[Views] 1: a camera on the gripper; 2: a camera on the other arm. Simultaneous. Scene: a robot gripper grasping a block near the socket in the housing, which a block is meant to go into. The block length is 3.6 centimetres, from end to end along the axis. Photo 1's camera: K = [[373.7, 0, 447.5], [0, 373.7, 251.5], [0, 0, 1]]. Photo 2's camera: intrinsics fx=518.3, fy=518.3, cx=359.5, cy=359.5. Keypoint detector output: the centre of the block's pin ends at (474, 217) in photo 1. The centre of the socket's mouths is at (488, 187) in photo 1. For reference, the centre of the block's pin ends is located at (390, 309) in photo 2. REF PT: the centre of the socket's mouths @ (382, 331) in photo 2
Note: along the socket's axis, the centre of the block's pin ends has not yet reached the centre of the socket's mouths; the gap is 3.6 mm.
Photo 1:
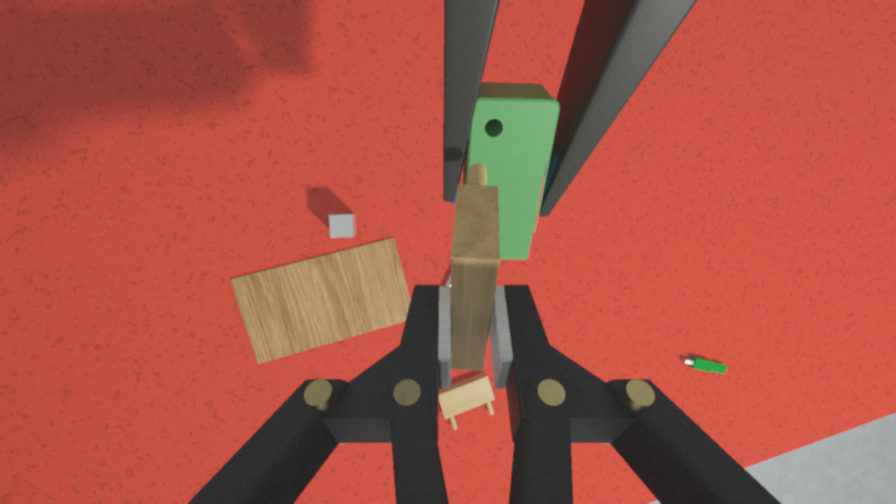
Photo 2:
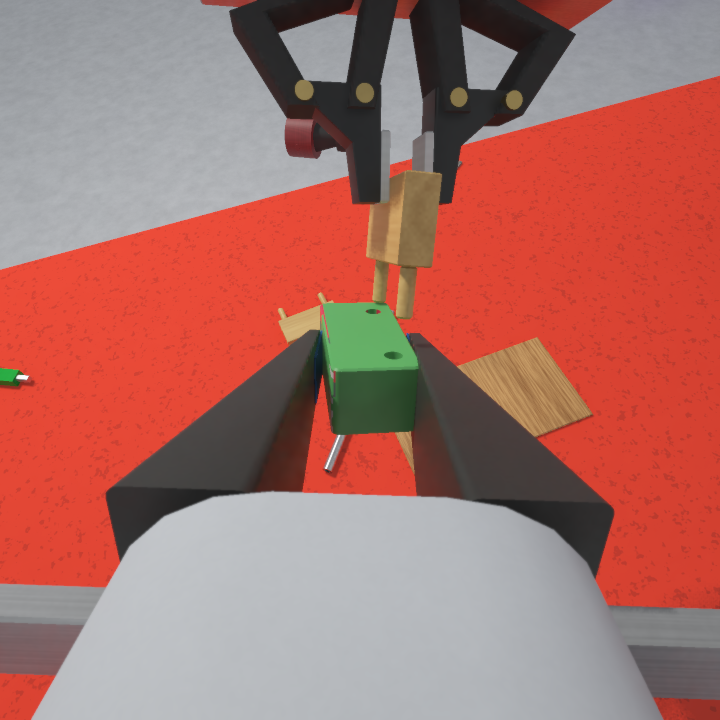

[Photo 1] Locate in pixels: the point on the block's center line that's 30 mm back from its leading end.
(471, 302)
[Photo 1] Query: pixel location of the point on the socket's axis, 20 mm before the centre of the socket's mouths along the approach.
(495, 224)
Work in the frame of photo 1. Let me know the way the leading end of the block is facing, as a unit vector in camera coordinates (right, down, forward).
[0.07, -0.73, 0.68]
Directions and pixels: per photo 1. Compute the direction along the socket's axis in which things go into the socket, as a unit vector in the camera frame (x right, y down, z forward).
[-0.01, -0.59, 0.81]
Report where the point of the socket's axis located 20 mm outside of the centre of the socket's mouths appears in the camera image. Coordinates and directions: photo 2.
(385, 261)
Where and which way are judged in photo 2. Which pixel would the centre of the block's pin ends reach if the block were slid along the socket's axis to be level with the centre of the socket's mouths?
(389, 321)
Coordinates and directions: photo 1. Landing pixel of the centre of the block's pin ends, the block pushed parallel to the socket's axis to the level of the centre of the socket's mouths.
(473, 211)
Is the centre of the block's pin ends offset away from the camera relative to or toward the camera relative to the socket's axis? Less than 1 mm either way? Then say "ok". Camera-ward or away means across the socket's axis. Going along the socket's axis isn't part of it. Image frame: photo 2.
Away
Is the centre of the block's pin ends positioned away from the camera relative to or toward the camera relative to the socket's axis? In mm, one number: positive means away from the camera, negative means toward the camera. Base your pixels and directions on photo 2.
+8.7
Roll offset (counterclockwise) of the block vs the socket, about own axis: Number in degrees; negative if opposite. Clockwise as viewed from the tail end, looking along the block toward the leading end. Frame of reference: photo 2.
+1
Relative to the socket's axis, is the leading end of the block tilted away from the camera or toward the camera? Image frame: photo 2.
Toward
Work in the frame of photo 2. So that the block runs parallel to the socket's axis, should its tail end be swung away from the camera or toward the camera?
Toward
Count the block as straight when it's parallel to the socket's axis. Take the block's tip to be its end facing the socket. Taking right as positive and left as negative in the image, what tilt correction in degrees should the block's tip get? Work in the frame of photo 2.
2°
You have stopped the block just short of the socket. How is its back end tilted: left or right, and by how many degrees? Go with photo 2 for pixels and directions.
Right, 2°
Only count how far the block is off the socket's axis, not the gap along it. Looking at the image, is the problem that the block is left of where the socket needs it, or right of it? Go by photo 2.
It's right of it.
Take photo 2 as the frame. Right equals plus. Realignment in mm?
-2.0 mm
